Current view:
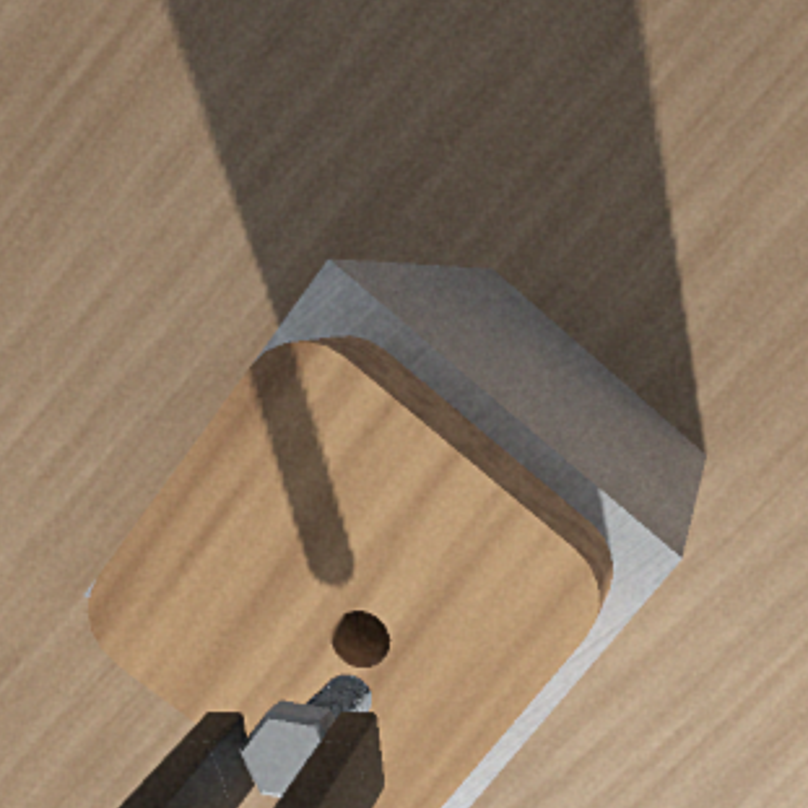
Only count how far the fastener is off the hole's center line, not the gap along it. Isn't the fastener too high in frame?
No
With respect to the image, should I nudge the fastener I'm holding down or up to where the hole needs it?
up
